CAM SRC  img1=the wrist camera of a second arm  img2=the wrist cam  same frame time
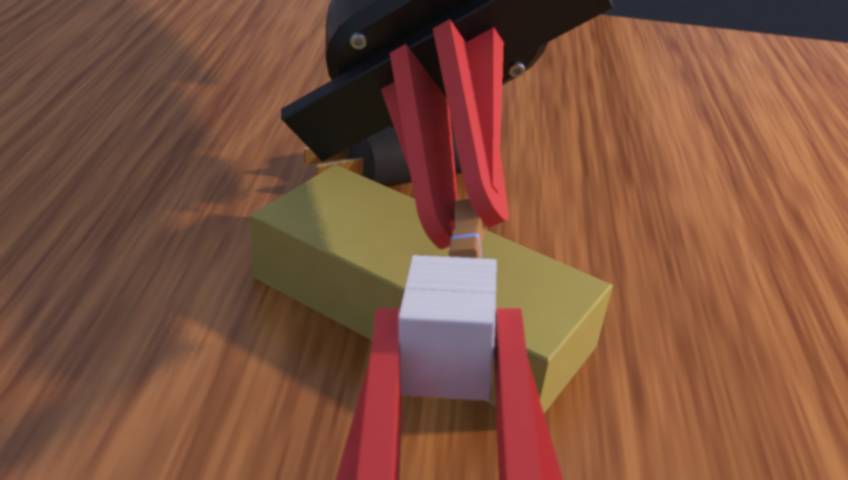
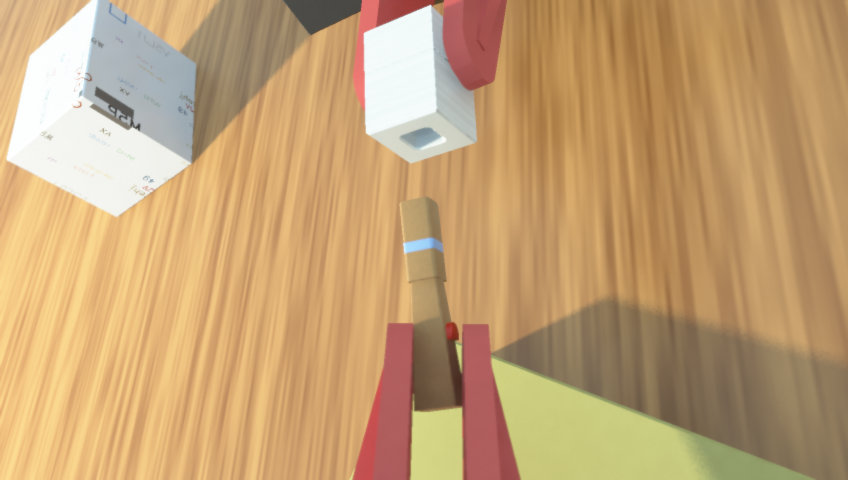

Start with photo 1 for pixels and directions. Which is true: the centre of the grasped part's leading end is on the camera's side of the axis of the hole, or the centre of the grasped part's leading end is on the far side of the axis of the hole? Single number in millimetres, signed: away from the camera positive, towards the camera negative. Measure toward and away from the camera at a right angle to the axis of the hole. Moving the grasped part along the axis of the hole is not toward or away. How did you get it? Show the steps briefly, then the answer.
Photo 1: leading end at (464, 262), hole at (453, 293)
Photo 2: leading end at (418, 202), hole at (422, 139)
Let g be the gap along the axis, d the offset away from photo 1's camera, and s the offset to the right in photo 1
s ≈ 1.5 mm
In photo 1 it looks 6.6 mm out along the axis: 0.48 g - 0.88 d + 0.01 s = 6.6
In photo 2 it looks 12.2 mm out along the axis: 0.88 g + 0.39 d + 0.27 s = 12.2
Solving: g = 13.5 mm, d = -0.1 mm
Answer: -0.1
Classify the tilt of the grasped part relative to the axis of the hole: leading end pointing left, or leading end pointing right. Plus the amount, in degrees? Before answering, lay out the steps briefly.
Leading end at (464, 262)
30 mm back along its center line: (470, 222)
If it were straight, that would be at (469, 207)
The difference has a component of 1.9 px right
At about 4.1 px/mm, that's 1.9 / 4.1 = 0.5 mm
Its tail end leans asin(0.5 / 30) = 1° that way, so its leading end points left
Answer: Left, 1°
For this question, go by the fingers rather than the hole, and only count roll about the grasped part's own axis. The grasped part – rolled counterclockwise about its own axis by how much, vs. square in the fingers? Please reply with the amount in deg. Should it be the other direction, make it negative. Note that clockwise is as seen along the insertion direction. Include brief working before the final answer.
Across its leading end, its midline runs from (449, 264) to (478, 261)
Square in the fingers, that would run from (451, 268) to (477, 256)
So it's rolled about 20° counterclockwise
Answer: 20
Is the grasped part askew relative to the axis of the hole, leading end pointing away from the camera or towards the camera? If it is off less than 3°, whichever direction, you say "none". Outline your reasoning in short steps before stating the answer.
Leading end at (464, 262)
30 mm back along its center line: (470, 222)
If it were straight, that would be at (469, 207)
The difference has a component of 14.6 px away from the camera
At about 3.76 px/mm, that's 14.6 / 3.76 = 3.9 mm
Its tail end leans asin(3.9 / 30) = 7° that way, so its leading end points towards the camera
Answer: Towards
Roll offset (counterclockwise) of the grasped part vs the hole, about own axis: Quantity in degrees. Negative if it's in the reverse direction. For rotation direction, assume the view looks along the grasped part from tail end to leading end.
-10
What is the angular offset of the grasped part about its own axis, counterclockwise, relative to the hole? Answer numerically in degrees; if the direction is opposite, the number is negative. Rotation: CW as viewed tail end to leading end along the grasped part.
-10
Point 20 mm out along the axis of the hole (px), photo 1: (458, 249)
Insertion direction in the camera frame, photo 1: [-0.09, 0.42, -0.90]
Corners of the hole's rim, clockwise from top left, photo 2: (398, 137), (428, 127), (446, 140), (417, 150)
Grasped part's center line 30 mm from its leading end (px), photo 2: (435, 357)
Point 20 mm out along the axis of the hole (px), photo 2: (426, 232)
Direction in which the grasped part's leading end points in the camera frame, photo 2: [-0.10, -0.96, 0.26]
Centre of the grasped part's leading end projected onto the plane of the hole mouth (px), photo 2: (416, 141)
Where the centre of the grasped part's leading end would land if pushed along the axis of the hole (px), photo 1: (461, 293)
